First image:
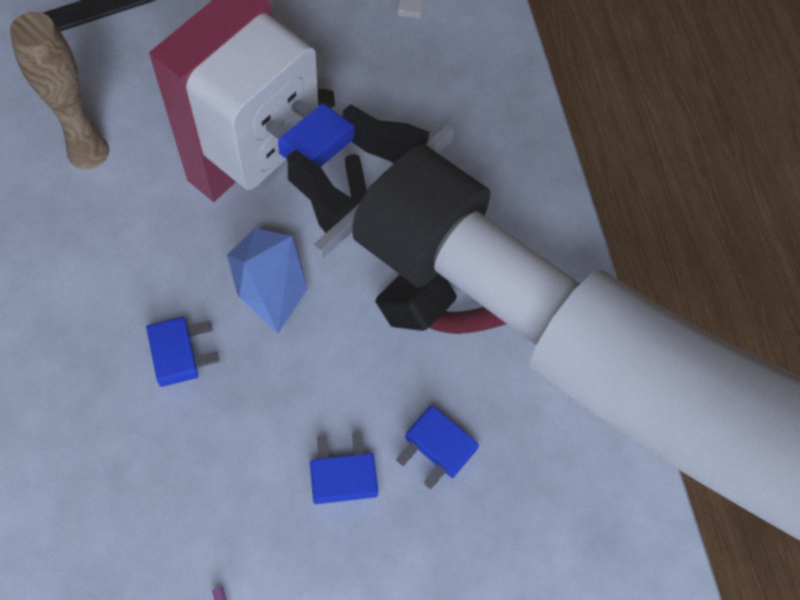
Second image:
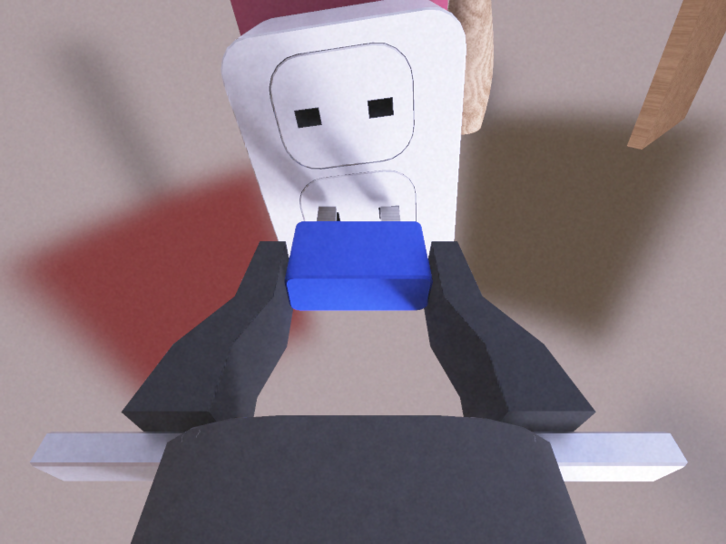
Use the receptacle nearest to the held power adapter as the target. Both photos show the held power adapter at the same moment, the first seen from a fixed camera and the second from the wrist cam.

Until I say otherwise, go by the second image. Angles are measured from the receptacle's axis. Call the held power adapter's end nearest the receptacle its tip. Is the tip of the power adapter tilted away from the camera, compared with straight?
No

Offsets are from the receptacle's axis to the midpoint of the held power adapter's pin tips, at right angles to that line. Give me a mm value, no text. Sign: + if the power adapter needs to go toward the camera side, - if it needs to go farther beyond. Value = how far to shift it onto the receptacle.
-3.6

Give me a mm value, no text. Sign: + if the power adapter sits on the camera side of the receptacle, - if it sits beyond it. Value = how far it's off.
3.6

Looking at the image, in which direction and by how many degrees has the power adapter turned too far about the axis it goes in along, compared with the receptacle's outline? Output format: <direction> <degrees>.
clockwise 7

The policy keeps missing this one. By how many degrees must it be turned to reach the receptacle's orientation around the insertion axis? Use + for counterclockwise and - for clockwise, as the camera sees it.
7°
